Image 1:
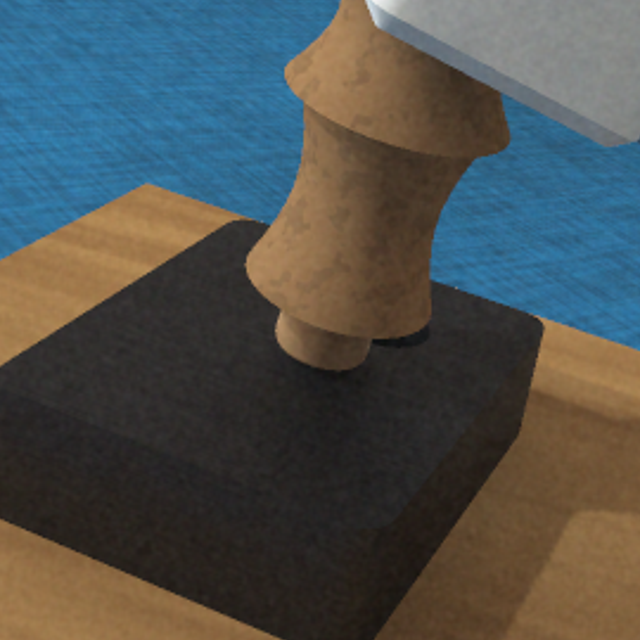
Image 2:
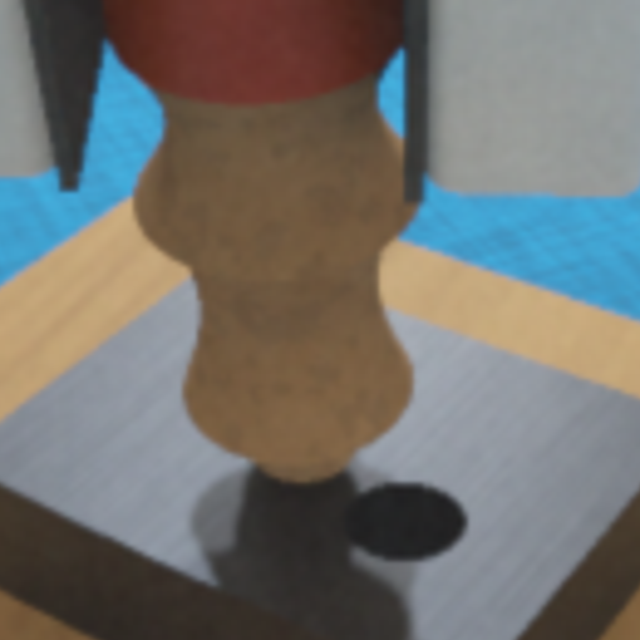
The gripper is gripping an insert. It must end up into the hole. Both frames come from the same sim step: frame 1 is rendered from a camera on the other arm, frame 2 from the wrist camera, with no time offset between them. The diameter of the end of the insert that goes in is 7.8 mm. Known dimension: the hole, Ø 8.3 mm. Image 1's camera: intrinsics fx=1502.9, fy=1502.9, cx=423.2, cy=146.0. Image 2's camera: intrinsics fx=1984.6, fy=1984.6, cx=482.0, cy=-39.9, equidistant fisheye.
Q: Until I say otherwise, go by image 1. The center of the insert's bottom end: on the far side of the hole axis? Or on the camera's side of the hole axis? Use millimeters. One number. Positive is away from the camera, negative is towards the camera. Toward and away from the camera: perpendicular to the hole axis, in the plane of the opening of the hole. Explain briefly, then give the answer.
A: Image 1: tip at (320, 344), hole at (384, 324)
Image 2: tip at (304, 443), hole at (404, 521)
Let g be the gap along the axis, d the offset away from image 1's camera, and s the offset to the right in image 1
s ≈ -5.0 mm
In image 1 it looks -2.6 mm out along the axis: 0.9 g + 0.45 d + 0.01 s = -2.6
In image 2 it looks -6.9 mm across the axis (right is positive): 0.98 d - 0.22 s = -6.9
Solving: g = 1.2 mm, d = -8.2 mm
Answer: -8.2

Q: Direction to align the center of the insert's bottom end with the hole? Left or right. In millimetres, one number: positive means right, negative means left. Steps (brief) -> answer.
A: Tip at (320, 344), hole at (384, 324)
Gap along the axis ≈ 1.2 mm
Pushed straight in, it lands at (318, 357)
Its miss has a component of 58.7 px left
Scale that way ≈ 11.77 px/mm
Offset = 58.7 / 11.77 = 5.0 mm
Answer: 5.0

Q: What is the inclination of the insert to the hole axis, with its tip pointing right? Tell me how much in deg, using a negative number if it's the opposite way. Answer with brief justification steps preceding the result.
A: Tip at (320, 344)
20 mm back along its center line: (390, 127)
If it were straight, that would be at (362, 118)
The difference has a component of 29.8 px right
At about 12.9 px/mm, that's 29.8 / 12.9 = 2.3 mm
Its rear end leans asin(2.3 / 20) = 7° that way, so its tip points left
Answer: -7

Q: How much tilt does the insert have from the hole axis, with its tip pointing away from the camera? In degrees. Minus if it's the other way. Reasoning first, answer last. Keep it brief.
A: Tip at (320, 344)
20 mm back along its center line: (390, 127)
If it were straight, that would be at (362, 118)
The difference has a component of 2.3 px towards the camera
At about 4.21 px/mm, that's 2.3 / 4.21 = 0.5 mm
Its rear end leans asin(0.5 / 20) = 1° that way, so its tip points away from the camera
Answer: 1
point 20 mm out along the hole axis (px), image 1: (426, 111)
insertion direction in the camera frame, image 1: [-0.19, 0.92, 0.33]
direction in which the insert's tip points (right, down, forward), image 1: [-0.30, 0.89, 0.36]
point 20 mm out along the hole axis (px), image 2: (407, 271)
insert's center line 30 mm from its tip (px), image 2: (268, 82)
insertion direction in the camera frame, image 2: [-0.03, 0.91, 0.42]
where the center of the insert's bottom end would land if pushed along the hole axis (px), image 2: (304, 456)

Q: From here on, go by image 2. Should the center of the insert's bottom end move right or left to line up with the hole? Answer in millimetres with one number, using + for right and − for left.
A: 6.7
